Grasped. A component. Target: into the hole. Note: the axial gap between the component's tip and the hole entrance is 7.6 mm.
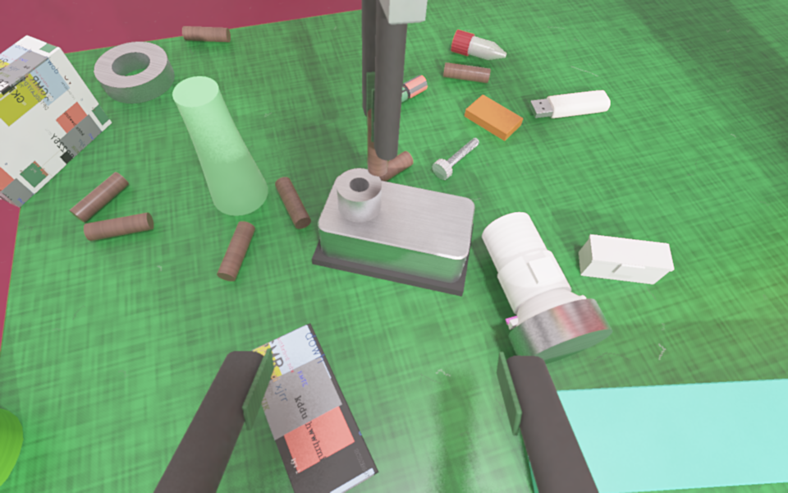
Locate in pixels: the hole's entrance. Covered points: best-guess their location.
x=359, y=184
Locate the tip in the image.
x=377, y=169
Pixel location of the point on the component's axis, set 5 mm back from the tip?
x=377, y=161
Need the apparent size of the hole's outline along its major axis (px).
20 px
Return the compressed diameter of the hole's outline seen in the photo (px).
15 px
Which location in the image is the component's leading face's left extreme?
x=367, y=169
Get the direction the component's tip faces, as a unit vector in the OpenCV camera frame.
[-0.05, 0.60, 0.80]
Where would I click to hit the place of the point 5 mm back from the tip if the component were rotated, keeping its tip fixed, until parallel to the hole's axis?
x=377, y=161
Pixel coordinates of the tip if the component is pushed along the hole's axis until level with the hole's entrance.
x=377, y=180
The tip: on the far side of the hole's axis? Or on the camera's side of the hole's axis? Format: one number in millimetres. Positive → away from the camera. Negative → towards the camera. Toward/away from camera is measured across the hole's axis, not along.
2.9
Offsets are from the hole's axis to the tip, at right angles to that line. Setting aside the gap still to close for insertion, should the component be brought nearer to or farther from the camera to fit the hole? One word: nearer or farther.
nearer
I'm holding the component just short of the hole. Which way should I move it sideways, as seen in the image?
Left.
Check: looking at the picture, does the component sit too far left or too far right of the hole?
Too far right
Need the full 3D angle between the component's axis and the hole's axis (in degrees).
1 degree
